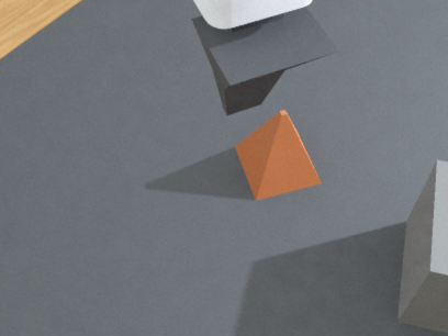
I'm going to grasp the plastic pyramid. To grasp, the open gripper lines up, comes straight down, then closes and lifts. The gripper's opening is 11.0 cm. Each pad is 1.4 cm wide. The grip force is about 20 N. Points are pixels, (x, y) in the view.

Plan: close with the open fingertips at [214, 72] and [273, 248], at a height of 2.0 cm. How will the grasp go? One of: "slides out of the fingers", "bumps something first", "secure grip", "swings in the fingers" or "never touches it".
never touches it
